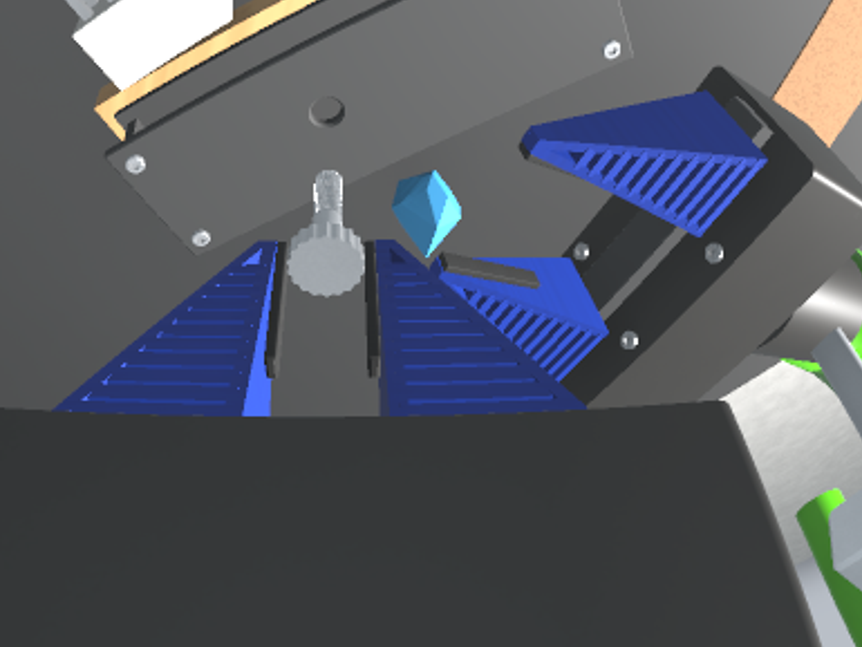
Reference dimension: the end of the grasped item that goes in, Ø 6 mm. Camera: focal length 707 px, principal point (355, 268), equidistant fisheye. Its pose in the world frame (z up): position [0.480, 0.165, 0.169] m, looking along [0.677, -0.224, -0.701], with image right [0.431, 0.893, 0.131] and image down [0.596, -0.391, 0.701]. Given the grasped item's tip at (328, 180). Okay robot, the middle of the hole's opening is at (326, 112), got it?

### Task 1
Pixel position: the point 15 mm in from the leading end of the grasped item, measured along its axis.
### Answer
(327, 221)

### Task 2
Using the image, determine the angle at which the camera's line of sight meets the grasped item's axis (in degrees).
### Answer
33

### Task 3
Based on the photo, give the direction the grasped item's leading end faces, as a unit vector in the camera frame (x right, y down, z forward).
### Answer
[-0.01, -0.64, 0.77]

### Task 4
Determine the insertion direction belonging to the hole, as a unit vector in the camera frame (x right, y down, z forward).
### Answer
[-0.13, -0.70, 0.70]

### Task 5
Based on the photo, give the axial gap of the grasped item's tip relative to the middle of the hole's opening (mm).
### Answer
17.3

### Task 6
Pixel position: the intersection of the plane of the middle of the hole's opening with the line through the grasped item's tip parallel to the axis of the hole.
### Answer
(321, 135)

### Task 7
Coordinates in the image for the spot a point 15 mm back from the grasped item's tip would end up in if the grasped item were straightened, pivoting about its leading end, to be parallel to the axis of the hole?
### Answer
(336, 226)

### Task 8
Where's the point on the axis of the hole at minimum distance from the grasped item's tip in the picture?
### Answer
(335, 155)

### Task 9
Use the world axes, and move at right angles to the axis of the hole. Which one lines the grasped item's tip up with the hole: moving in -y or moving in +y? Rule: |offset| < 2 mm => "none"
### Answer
+y

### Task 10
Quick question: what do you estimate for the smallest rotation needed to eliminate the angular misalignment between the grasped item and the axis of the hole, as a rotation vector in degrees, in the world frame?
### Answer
[-4, 8, 0]

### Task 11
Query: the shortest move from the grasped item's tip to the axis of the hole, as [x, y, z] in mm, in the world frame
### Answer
[-5.1, 4.1, 0.0]

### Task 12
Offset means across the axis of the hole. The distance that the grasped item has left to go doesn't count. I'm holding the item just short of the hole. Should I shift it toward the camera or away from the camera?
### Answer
I should shift it toward the camera.

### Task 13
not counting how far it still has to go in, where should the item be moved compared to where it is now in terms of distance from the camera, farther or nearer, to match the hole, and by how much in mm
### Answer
nearer, 6.2 mm

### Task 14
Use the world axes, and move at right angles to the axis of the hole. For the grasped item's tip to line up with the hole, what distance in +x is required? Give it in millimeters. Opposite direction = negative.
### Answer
-5.1

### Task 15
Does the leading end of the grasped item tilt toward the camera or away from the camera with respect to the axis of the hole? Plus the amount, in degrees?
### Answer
6° away

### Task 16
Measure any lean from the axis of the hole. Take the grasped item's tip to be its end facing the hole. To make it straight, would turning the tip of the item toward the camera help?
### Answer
Yes

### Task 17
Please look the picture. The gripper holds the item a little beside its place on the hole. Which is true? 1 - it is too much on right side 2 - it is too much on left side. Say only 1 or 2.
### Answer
2

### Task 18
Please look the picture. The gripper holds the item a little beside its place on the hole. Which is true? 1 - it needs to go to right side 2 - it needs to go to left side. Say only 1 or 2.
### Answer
1

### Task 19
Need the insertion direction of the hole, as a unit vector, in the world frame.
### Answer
[0.00, 0.00, -1.00]

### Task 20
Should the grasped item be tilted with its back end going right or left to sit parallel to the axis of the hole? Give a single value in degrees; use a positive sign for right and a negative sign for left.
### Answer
6

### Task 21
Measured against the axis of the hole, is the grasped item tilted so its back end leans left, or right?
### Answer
Left
